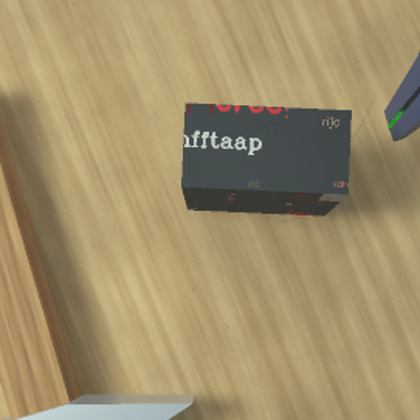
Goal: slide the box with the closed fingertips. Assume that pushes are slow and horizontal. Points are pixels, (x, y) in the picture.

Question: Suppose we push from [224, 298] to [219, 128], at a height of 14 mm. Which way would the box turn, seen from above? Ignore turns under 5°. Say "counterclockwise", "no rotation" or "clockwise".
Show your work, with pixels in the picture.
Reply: In the picture, it goes mostly up.
The center of mass is at [261, 165]. Projected to the push's height, it's at [259, 171].
The push's line passes left of the center of mass.
Pushing up, left of the center of mass, turns it clockwise.
Answer: clockwise
